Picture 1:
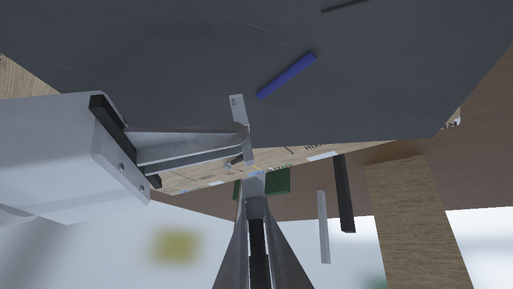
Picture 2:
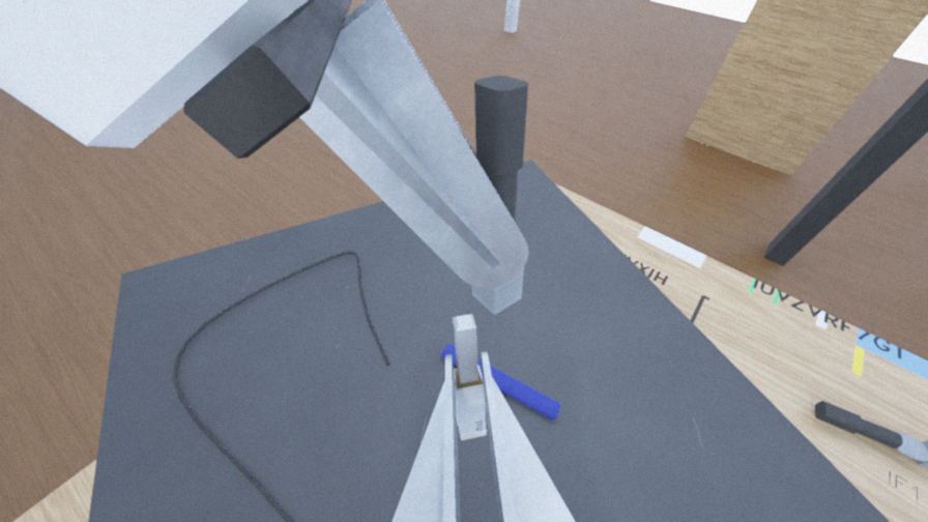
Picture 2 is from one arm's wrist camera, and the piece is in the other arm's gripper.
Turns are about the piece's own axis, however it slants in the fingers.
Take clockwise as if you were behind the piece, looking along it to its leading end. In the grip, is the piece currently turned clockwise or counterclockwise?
counterclockwise
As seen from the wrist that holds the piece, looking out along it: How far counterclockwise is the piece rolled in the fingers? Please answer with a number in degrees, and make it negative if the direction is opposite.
26
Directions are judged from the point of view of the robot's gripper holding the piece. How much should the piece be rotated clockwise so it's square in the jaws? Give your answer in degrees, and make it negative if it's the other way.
26
